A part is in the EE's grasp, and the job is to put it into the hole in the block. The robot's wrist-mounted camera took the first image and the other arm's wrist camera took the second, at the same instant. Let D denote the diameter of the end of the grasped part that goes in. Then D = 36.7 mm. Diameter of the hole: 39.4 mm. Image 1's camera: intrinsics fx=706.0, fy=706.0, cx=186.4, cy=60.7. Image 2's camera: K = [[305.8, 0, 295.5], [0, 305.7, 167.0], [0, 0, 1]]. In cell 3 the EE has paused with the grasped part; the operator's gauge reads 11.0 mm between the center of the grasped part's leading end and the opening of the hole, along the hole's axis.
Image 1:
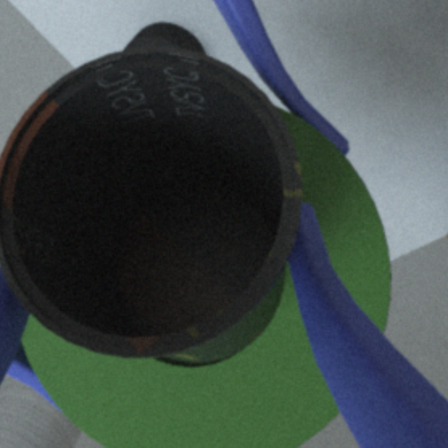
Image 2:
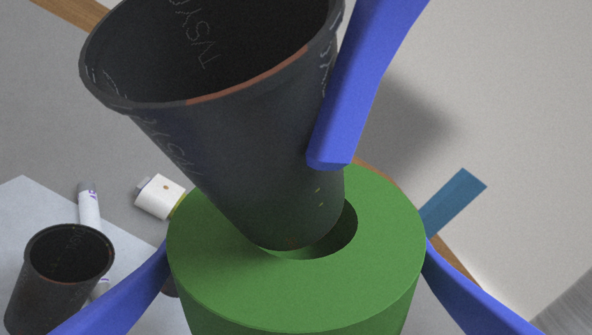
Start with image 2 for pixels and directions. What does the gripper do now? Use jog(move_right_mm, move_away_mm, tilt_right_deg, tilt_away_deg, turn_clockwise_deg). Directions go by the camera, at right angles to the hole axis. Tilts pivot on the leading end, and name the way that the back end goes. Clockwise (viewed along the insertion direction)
jog(4.5, 2.8, 11, 24, 0)
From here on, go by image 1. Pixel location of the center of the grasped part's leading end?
(198, 269)
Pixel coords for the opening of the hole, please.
(191, 280)
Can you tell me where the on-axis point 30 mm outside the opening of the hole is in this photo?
(197, 323)
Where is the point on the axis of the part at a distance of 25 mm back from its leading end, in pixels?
(181, 243)
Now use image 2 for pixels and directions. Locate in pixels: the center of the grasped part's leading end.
(287, 195)
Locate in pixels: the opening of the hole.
(300, 216)
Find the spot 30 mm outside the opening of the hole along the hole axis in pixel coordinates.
(301, 138)
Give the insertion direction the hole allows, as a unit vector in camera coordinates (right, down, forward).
[0.00, 0.86, 0.52]
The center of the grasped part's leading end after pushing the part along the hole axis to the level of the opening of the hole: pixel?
(287, 221)
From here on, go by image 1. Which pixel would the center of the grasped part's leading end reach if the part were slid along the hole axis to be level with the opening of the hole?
(196, 257)
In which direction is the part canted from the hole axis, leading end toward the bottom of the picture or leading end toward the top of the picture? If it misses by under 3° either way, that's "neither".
Down
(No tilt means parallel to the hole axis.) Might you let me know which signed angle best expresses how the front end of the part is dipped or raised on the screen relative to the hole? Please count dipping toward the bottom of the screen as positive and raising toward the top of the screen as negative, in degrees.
+24°
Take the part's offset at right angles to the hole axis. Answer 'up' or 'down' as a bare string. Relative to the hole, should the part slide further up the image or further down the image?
down
